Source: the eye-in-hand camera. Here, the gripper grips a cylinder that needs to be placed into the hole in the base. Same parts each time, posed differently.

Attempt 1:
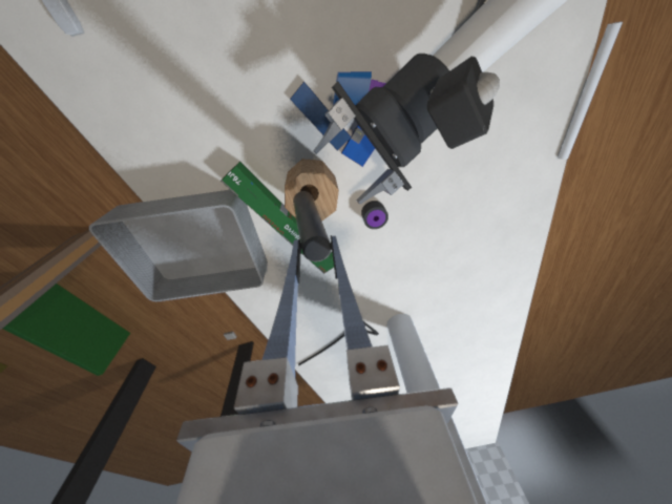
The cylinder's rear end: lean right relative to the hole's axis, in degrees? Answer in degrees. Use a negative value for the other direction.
6.6
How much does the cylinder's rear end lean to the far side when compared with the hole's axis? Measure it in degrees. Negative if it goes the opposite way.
-5.4
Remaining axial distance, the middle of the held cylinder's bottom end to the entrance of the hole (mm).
Hard to tell from this far: about 0 to 27 mm. A closer look would settle it.

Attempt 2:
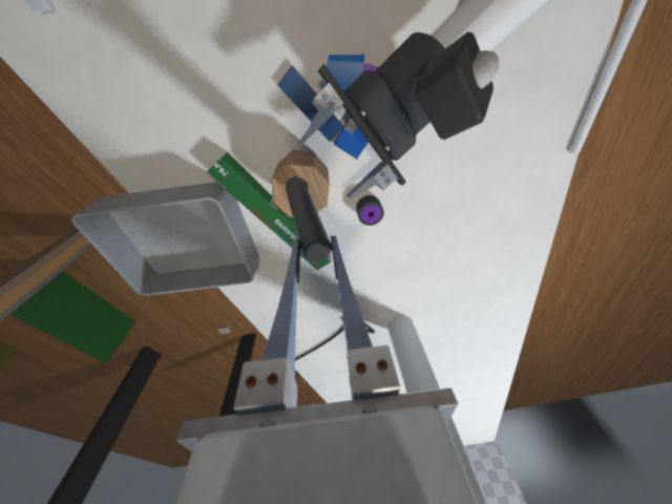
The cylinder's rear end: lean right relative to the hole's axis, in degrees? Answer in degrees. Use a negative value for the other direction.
13.4
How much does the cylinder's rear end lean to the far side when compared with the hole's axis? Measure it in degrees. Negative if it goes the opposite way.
0.5
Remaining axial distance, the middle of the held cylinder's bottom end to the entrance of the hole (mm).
Hard to tell from this far: about 0 to 19 mm. A closer look would settle it.

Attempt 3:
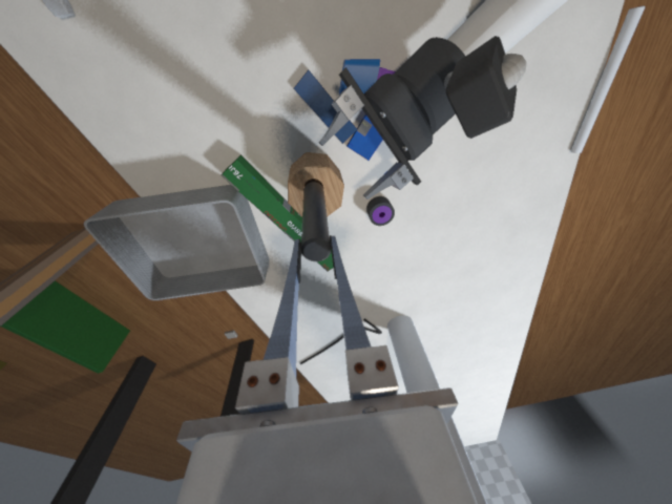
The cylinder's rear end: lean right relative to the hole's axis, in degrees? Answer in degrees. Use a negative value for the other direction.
-0.1
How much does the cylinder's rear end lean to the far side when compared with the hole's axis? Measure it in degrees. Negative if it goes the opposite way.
0.4
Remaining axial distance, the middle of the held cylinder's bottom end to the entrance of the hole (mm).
Hard to tell from this far: about 0 to 18 mm. A closer look would settle it.

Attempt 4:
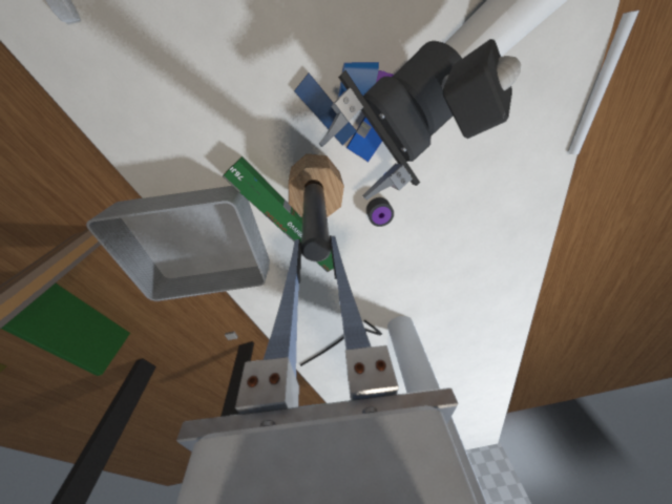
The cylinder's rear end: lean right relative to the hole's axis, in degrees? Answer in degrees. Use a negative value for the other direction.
0.0
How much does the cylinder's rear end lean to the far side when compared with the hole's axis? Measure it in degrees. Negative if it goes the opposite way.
0.0
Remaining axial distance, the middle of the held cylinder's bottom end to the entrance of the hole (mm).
Hard to tell from this far: about 0 to 20 mm. A closer look would settle it.

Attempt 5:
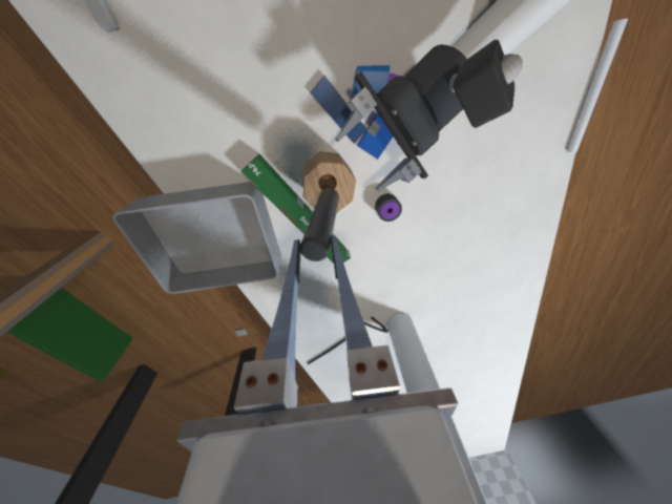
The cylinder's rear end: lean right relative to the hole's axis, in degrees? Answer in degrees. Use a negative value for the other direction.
-9.4
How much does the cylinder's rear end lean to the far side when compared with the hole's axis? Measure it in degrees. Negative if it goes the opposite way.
-2.4
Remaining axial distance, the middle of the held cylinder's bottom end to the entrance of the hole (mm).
Hard to tell from this far: about 10 to 41 mm. A closer look would settle it.

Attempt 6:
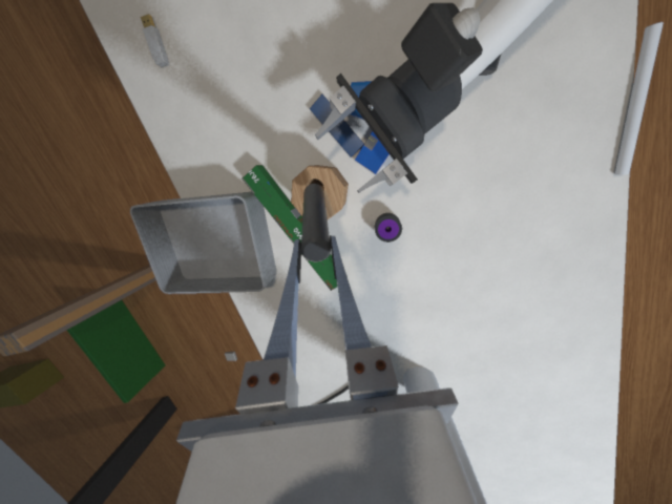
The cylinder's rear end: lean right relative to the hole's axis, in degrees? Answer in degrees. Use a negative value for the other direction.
12.9
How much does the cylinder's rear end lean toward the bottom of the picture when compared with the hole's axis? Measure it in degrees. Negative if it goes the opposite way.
16.0
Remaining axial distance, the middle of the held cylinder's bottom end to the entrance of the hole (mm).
Hard to tell when looking along the axis: about 2 to 32 mm. A look from the side would settle it.

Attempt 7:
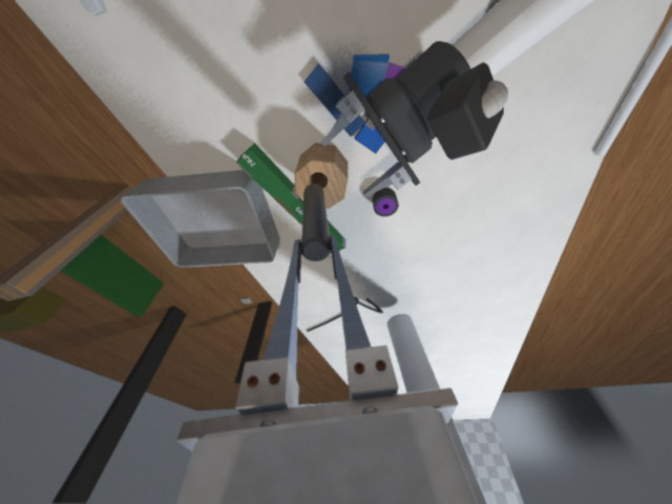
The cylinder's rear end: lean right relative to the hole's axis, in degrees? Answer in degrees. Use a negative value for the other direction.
5.0
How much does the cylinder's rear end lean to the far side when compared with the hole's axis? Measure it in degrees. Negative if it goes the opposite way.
-8.8
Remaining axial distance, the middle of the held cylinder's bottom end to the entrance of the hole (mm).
29.3 mm

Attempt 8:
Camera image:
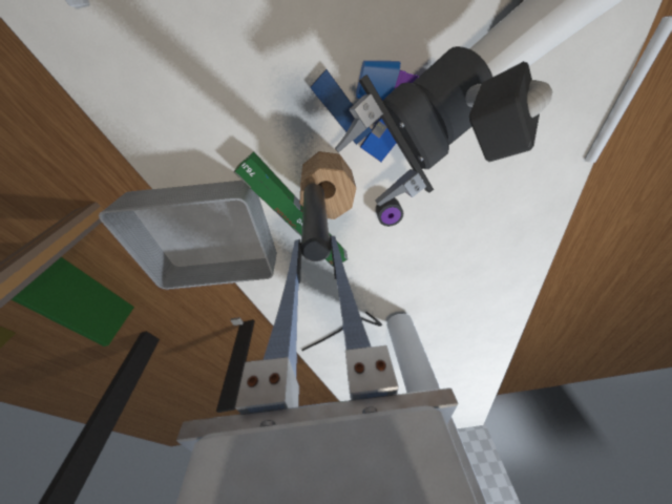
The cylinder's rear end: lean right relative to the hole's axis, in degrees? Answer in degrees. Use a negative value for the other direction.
1.5
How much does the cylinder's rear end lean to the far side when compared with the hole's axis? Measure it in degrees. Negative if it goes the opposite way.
-4.6
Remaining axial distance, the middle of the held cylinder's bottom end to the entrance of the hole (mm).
7.6 mm
